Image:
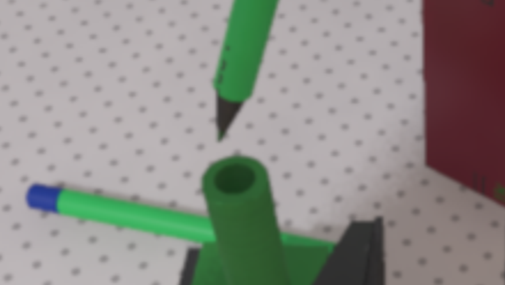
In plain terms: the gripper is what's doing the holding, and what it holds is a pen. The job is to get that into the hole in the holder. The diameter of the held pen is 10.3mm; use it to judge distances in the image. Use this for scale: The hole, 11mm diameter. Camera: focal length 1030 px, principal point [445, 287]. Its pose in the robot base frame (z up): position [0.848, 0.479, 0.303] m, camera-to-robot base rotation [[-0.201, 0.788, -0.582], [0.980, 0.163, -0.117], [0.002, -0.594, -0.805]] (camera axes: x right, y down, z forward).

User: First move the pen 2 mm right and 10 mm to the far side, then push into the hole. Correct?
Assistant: Not yet. That move goes the wrong way. Tilt the pen's rear end 22 degrees left, pivoting on its lower end. Move the pen 2 mm right and 10 mm to the near side. Then push it straight in.

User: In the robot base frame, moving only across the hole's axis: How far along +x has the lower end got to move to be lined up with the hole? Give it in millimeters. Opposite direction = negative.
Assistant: 8

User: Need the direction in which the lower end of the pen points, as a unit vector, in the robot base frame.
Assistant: [0.20, -0.31, -0.93]

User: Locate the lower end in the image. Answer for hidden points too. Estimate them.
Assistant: [218, 141]

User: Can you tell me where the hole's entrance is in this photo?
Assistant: [234, 178]

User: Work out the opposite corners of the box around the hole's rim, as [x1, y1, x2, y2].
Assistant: [213, 163, 255, 194]

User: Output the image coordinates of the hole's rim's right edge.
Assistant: [255, 174]

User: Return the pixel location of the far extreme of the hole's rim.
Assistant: [231, 164]

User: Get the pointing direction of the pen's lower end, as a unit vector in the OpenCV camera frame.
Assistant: [-0.35, 0.66, 0.67]

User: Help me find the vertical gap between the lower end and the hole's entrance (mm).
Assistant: 4

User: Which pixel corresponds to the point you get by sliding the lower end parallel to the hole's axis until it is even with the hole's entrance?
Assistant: [221, 152]

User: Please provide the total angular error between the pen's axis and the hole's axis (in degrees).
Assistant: 22
